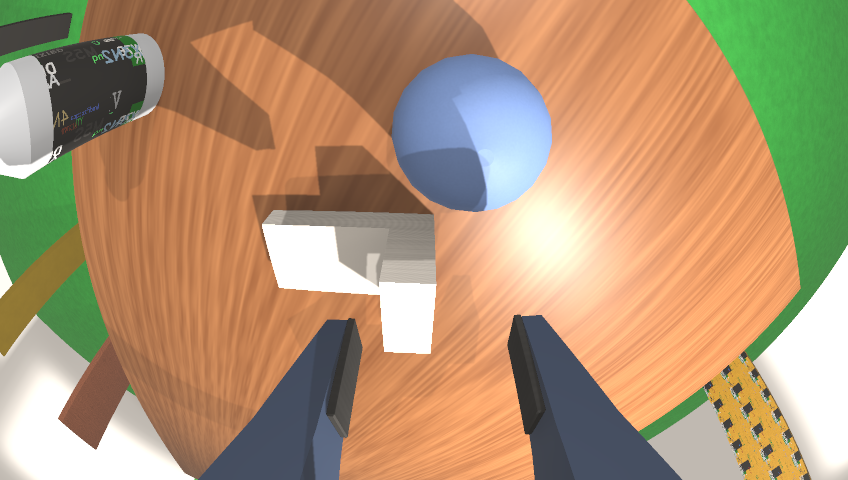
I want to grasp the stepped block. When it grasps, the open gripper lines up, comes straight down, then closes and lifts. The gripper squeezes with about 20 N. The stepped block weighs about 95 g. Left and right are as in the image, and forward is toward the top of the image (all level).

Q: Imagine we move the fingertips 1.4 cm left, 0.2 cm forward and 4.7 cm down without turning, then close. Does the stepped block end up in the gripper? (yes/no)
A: yes

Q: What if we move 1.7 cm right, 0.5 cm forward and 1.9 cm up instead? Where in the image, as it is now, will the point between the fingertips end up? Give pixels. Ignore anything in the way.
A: [493, 369]

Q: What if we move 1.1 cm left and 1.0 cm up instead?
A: [402, 354]
